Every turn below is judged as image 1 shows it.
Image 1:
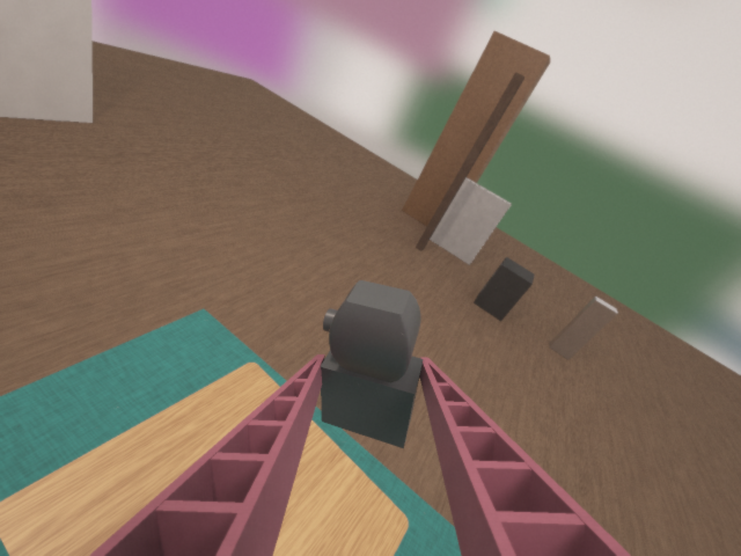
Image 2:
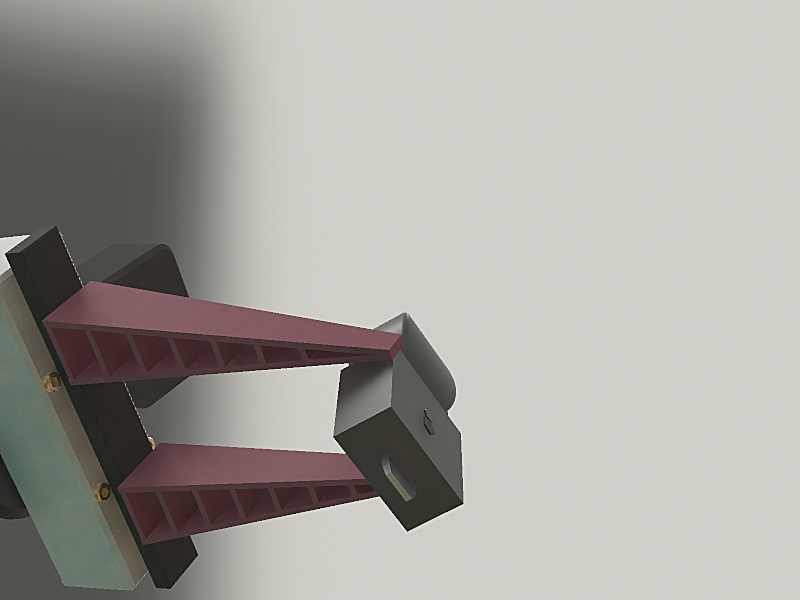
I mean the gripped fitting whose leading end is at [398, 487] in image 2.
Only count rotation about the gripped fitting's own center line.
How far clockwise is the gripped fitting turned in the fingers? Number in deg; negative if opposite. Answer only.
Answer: 16
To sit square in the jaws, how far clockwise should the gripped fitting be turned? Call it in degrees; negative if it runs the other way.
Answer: -16
